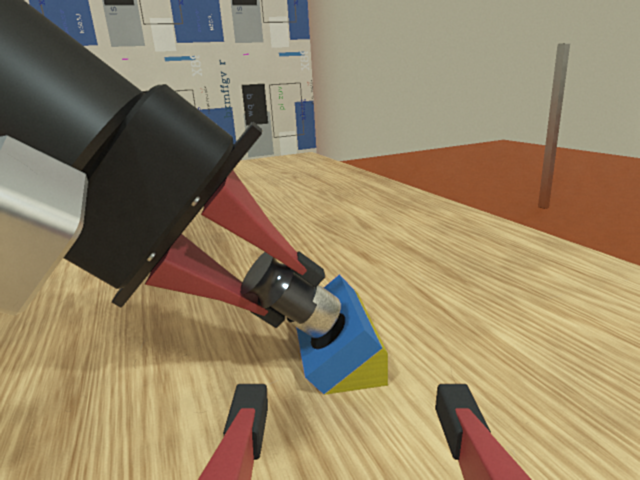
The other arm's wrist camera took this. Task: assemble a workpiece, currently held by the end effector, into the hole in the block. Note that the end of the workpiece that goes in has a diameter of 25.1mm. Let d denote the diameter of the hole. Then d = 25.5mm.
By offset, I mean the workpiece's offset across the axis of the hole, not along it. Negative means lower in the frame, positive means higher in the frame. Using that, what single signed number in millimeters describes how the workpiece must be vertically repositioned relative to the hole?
-4.1 mm
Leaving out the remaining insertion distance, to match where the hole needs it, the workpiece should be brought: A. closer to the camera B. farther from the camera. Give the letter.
B
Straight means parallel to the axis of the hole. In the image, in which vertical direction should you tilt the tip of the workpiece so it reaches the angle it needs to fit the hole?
Down
